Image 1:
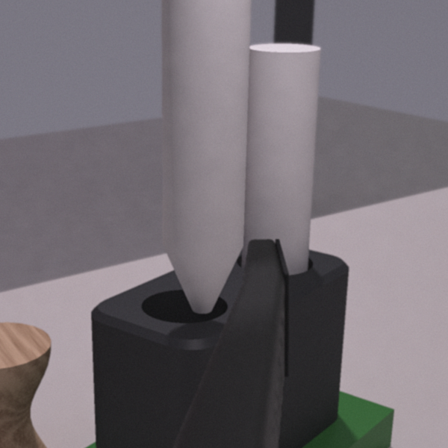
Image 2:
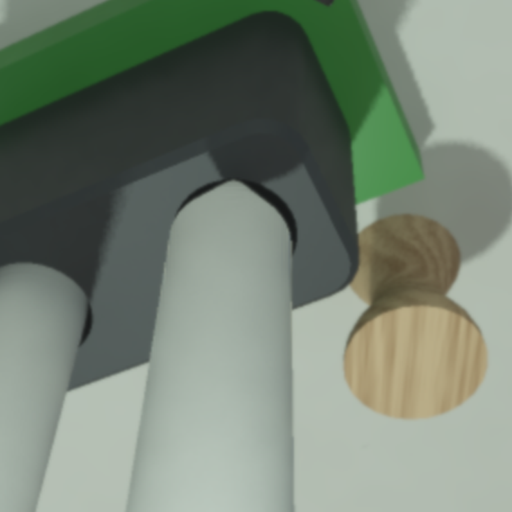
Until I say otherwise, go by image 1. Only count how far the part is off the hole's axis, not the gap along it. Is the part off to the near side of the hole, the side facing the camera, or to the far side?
near
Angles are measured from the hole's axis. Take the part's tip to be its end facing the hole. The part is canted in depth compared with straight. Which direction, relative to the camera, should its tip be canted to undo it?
Toward the camera
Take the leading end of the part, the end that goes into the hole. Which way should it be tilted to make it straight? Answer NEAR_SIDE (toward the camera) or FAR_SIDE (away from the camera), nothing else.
NEAR_SIDE
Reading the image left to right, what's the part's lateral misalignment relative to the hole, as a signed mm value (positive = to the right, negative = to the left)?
+4.7 mm
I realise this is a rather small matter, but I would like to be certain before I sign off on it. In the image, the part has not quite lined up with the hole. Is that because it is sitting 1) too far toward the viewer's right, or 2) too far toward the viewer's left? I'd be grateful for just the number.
1
